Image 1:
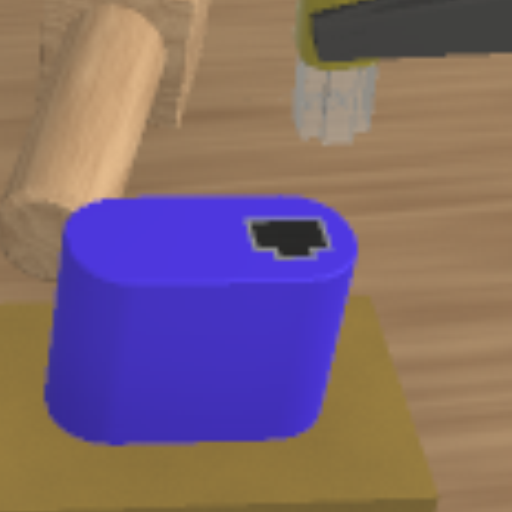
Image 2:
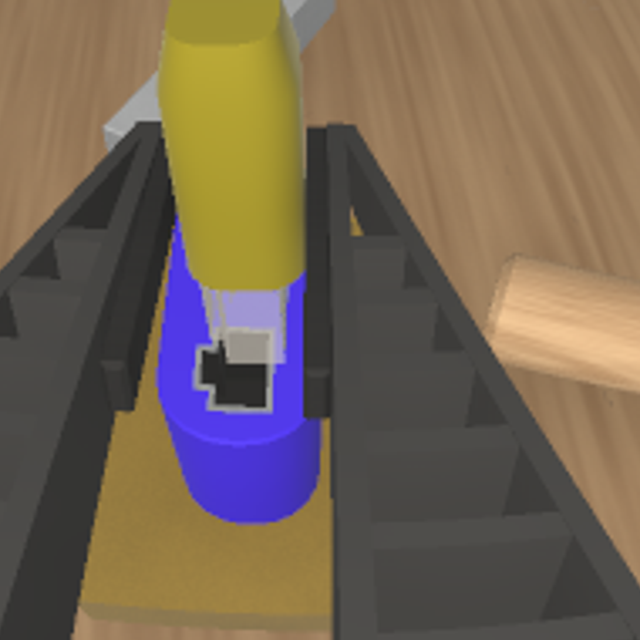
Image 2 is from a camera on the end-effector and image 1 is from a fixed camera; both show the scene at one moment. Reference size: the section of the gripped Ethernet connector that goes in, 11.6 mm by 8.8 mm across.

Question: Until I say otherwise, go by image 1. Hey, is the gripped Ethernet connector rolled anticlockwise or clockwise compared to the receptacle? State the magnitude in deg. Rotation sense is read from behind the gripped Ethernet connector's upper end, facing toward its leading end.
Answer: 0°
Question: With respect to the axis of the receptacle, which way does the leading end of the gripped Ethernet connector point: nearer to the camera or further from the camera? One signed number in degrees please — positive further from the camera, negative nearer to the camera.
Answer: 4
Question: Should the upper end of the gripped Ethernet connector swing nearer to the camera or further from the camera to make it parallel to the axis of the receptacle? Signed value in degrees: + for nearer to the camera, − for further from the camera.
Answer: -4
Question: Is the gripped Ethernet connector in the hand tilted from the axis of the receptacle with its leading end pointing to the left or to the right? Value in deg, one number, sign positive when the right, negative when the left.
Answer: 5
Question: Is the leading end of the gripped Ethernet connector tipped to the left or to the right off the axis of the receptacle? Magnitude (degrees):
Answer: Right, 5°
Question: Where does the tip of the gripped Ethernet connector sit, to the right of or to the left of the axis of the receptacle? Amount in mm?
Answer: Right, 3.1 mm
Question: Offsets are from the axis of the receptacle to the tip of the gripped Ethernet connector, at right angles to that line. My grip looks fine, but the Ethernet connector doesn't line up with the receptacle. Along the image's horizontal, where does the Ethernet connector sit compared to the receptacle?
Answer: To the right of it.
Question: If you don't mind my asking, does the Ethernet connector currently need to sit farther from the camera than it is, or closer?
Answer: closer
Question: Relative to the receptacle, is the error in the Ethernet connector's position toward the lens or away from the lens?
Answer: Away from the lens
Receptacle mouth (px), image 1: (288, 234)
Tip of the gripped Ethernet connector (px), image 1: (330, 123)
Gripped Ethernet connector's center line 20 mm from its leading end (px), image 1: (342, 20)
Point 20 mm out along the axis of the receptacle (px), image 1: (308, 135)
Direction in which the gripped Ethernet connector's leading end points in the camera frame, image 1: [0.01, 0.59, 0.81]
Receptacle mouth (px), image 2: (242, 368)
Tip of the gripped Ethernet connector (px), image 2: (258, 325)
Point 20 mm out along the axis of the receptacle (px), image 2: (233, 294)
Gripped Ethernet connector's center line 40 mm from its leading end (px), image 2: (228, 62)
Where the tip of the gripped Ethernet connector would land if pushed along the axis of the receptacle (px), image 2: (264, 397)
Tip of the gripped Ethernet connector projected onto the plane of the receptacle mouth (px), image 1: (309, 222)
